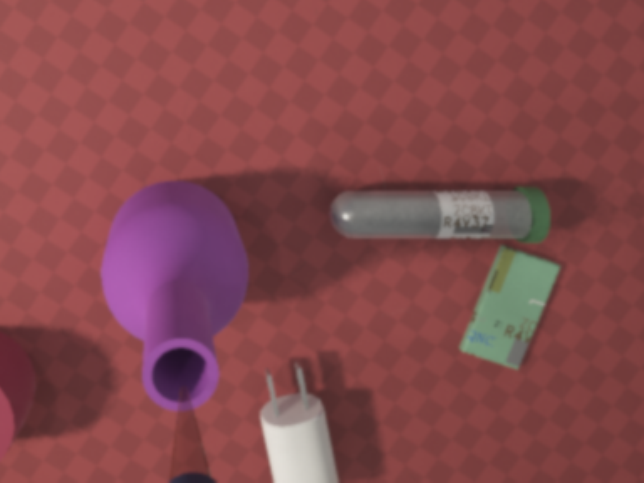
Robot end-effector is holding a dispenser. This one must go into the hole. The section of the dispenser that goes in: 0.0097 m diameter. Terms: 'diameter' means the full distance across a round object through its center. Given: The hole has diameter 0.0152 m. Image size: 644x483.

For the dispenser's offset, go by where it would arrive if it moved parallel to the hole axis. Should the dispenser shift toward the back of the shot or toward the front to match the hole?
Toward the back

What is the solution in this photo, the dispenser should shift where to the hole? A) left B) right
A

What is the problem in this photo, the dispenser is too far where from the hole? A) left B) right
B

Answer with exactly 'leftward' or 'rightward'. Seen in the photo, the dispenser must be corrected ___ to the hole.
leftward
